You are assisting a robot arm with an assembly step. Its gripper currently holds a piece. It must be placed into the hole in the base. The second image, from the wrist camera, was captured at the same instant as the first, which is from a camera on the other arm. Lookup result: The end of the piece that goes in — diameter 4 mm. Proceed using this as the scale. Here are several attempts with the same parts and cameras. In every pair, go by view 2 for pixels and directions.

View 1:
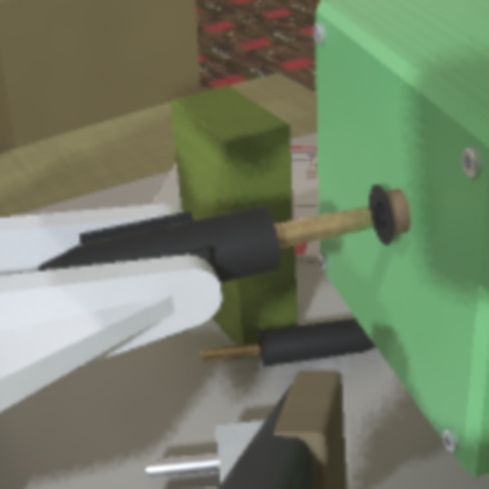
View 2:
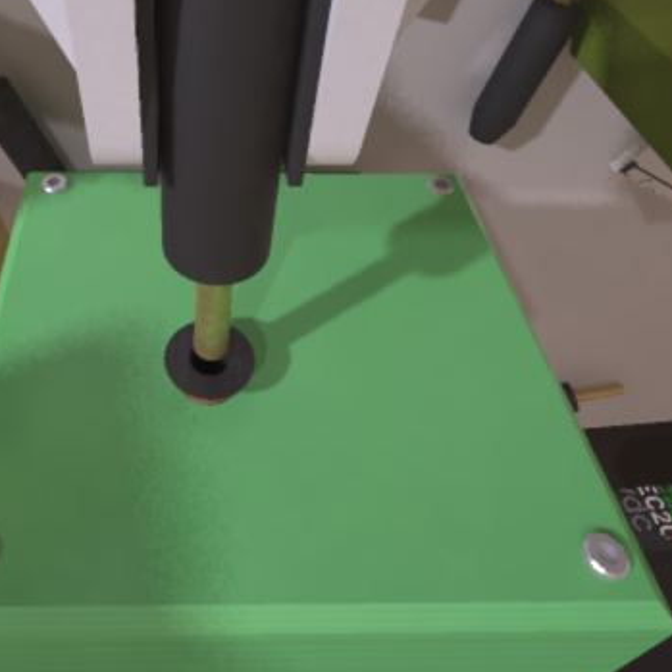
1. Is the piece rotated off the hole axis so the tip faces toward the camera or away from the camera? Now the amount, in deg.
0 degrees
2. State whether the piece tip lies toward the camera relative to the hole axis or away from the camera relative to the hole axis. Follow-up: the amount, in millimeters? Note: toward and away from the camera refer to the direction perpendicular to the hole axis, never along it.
0 mm
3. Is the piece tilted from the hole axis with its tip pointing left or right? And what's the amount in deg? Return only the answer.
0 degrees
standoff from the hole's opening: 2 mm

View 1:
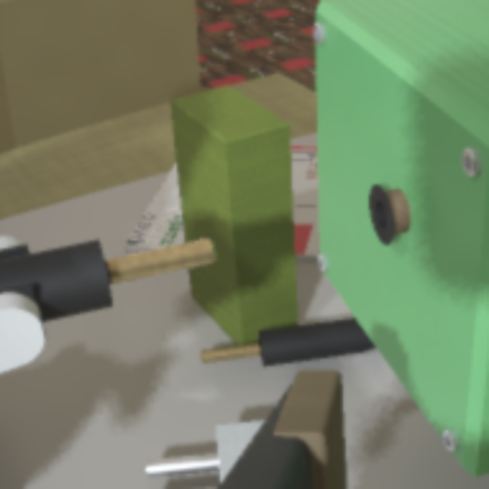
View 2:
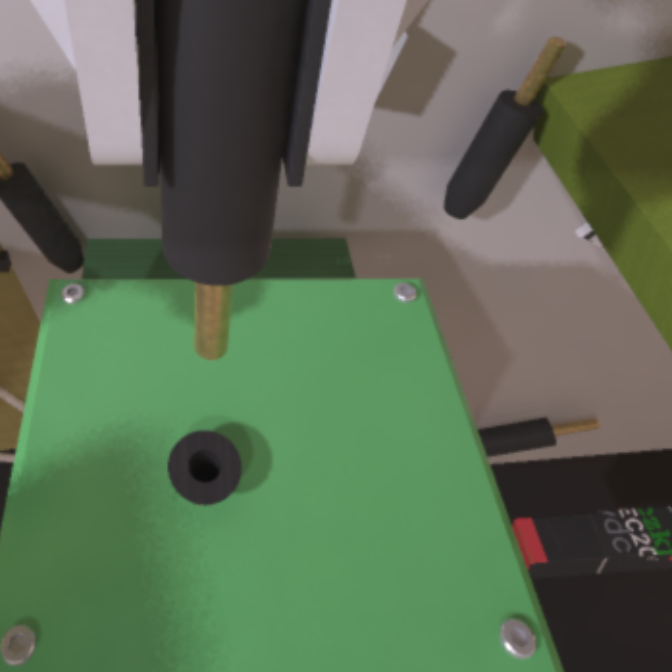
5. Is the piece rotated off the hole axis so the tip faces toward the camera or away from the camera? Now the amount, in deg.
0 degrees
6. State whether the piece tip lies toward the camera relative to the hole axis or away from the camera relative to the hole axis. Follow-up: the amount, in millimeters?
0 mm
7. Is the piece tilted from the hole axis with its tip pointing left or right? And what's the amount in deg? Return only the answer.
0 degrees
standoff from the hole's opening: 29 mm

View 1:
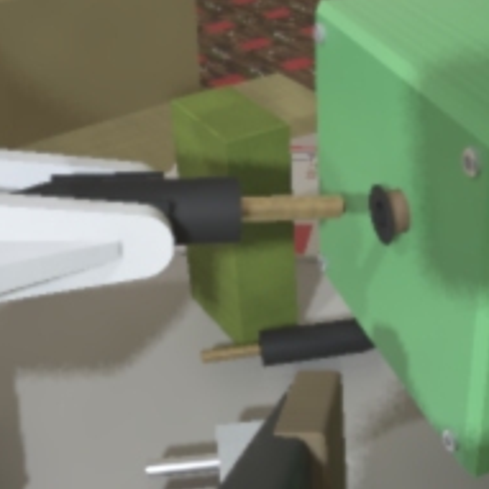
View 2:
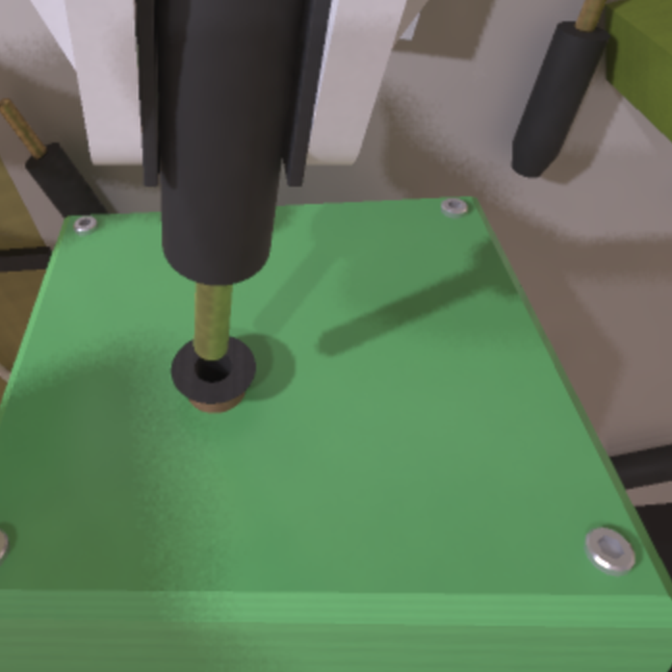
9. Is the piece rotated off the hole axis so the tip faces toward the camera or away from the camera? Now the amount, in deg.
away, 8 degrees
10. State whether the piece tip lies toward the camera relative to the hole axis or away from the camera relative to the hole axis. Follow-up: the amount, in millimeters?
toward, 3 mm
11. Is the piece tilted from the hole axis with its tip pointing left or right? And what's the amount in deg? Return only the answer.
left, 6 degrees
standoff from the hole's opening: 7 mm

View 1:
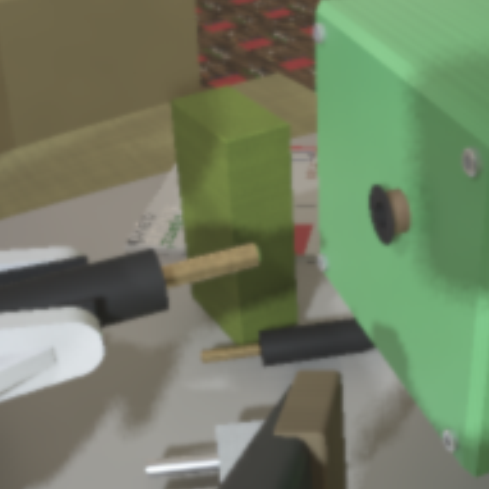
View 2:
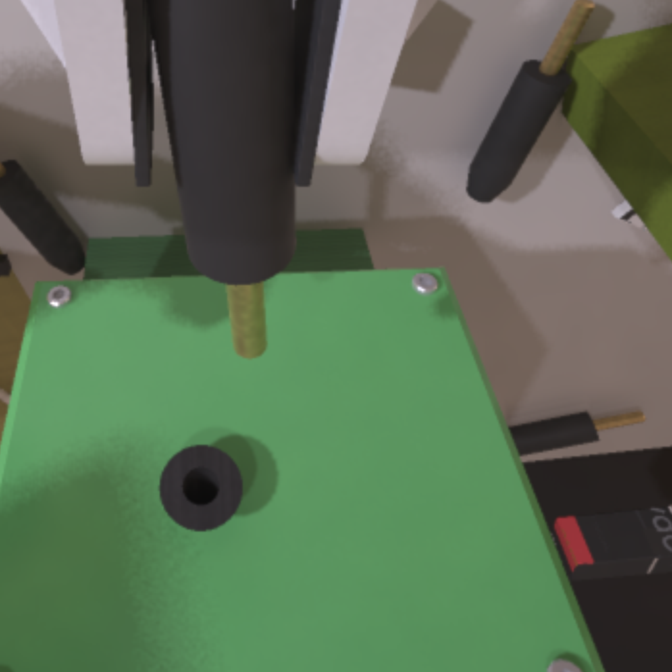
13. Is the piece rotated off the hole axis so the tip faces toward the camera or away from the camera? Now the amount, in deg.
0 degrees
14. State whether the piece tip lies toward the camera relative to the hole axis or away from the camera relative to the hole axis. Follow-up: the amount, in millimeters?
away, 7 mm
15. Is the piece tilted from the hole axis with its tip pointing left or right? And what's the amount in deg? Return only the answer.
right, 4 degrees
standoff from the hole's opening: 20 mm

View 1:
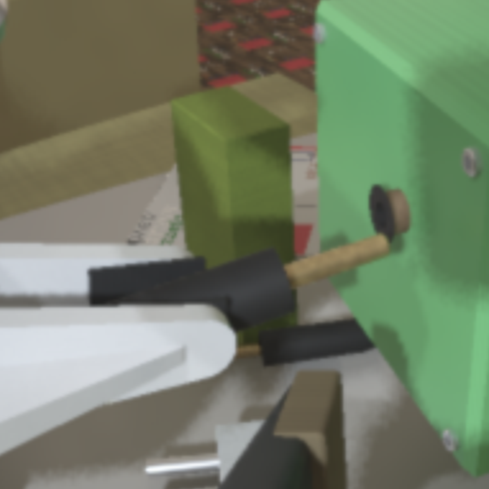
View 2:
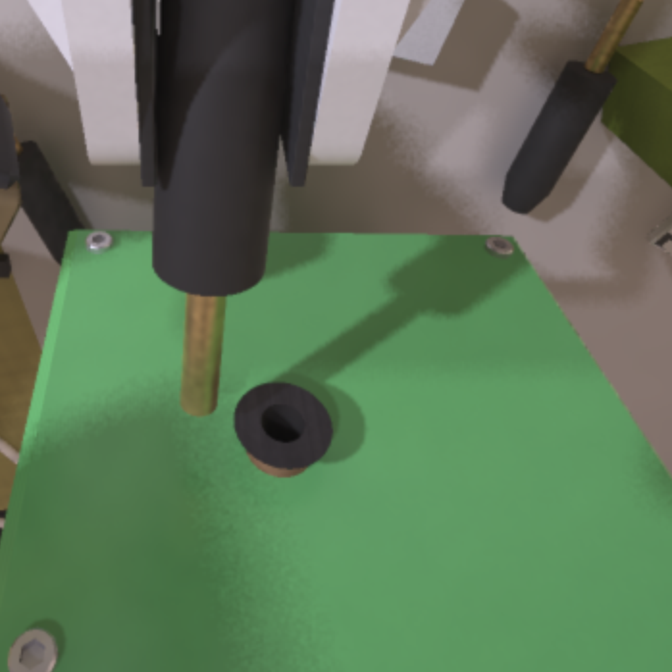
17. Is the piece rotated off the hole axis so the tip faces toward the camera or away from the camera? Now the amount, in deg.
toward, 8 degrees
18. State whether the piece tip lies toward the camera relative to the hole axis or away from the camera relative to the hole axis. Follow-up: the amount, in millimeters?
toward, 2 mm
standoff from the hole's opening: 3 mm
